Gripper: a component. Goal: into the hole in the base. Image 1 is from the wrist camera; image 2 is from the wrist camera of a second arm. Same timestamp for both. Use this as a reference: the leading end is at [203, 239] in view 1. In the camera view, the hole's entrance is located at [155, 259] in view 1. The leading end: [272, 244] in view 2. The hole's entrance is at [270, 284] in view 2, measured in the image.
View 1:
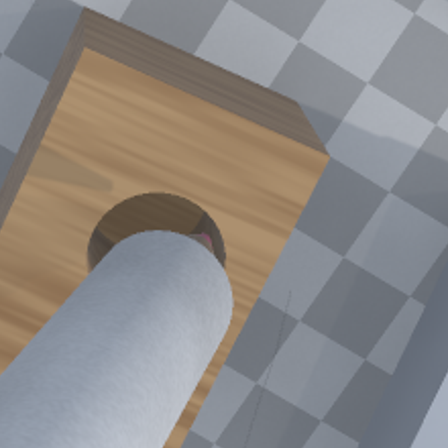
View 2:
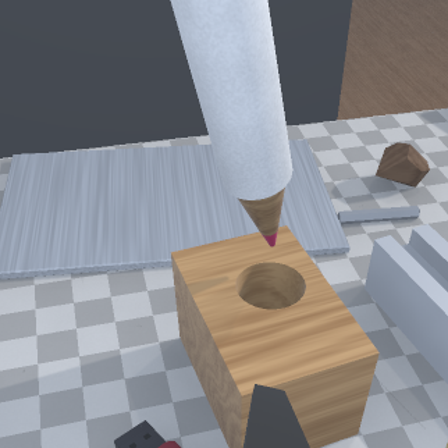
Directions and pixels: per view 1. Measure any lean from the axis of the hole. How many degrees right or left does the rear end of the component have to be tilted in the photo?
15° right.
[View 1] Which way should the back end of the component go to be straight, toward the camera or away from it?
Away from the camera, by 3°.
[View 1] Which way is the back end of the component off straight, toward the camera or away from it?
Toward the camera, by 3°.
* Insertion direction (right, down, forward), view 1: [0.04, -0.27, 0.96]
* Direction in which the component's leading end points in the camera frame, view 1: [0.31, -0.26, 0.92]
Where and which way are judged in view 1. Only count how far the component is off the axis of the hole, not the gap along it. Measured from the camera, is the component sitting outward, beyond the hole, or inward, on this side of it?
Inward
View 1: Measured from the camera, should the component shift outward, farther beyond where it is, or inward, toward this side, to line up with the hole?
Outward
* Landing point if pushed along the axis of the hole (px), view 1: [199, 223]
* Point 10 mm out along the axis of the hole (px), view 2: [272, 259]
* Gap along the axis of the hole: 8.6 mm
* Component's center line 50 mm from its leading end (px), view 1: [123, 354]
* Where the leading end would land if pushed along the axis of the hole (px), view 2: [271, 266]
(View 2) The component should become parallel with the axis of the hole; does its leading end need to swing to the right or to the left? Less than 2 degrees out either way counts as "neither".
Left
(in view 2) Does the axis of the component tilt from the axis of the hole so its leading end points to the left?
No
